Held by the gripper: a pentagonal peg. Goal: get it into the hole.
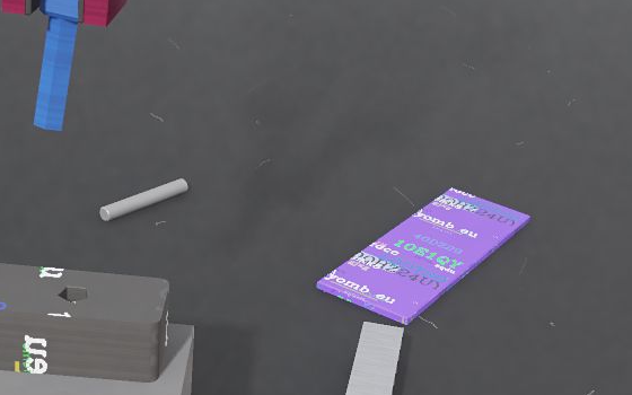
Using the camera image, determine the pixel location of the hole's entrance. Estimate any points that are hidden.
(73, 293)
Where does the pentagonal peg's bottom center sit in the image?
(48, 127)
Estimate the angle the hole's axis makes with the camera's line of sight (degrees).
59°
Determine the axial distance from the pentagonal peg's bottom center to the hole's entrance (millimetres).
45.5 mm
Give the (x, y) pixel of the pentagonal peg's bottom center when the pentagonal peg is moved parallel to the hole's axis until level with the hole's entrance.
(52, 286)
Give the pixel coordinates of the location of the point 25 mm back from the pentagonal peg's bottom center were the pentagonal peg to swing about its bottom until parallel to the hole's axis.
(46, 27)
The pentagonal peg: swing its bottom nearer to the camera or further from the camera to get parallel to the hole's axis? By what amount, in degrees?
further, 13°
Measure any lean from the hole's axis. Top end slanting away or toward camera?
away
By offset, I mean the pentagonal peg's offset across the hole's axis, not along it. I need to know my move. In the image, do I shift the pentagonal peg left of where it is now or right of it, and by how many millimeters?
Right of it, 5.5 mm
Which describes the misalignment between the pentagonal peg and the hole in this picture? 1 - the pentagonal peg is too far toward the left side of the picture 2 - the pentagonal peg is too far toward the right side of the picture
1
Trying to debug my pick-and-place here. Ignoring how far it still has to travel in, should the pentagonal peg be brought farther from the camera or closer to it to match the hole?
Closer
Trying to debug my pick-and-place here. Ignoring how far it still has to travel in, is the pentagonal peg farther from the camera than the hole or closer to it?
Farther
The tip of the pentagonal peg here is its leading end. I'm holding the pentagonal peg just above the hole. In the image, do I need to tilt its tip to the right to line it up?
Yes
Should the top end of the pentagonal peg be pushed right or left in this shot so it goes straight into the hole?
Left.
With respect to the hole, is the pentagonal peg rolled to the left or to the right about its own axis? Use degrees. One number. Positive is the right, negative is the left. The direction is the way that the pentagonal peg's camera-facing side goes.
-3
